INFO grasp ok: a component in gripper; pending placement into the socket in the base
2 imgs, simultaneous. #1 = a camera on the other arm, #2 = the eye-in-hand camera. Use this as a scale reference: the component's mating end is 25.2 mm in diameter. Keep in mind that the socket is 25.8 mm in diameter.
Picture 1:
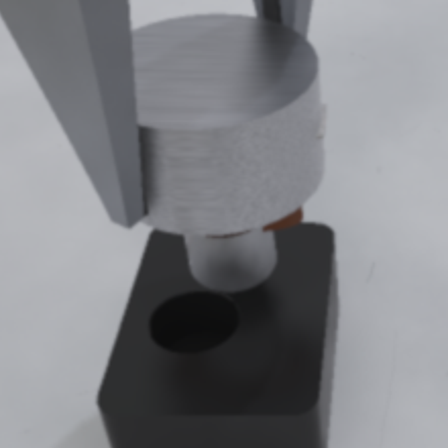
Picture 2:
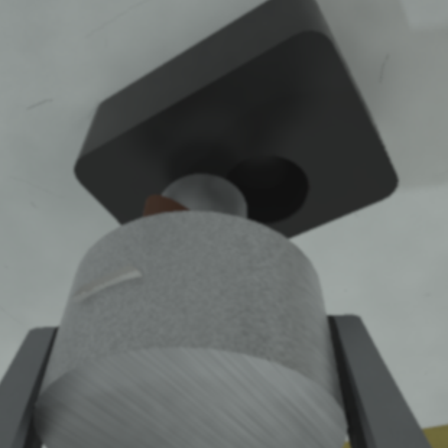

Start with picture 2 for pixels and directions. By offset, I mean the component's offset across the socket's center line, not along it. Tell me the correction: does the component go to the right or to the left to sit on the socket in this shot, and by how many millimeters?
To the right, 18.4 millimeters

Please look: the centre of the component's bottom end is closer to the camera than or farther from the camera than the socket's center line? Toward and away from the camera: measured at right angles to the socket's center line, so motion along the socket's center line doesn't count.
closer

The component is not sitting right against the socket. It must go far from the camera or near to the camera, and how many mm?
Far from the camera, by 1.3 mm.
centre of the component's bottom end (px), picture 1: (234, 264)
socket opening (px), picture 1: (194, 320)
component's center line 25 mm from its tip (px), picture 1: (224, 198)
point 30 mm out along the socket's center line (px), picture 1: (179, 242)
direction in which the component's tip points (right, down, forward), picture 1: [-0.03, 0.76, 0.65]
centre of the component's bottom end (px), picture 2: (202, 207)
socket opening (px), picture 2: (265, 191)
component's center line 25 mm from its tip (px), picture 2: (199, 271)
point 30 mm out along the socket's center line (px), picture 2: (271, 264)
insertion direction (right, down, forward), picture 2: [0.03, -0.65, 0.76]
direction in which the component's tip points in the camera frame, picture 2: [0.03, -0.65, 0.76]
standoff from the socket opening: 8.2 mm
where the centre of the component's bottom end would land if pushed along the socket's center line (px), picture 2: (203, 189)
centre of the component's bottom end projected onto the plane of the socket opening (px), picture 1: (237, 284)

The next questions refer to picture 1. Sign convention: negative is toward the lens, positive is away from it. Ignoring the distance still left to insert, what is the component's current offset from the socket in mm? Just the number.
12.2

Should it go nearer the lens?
Yes

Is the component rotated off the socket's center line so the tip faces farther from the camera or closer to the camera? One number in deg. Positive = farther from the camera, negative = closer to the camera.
0.0
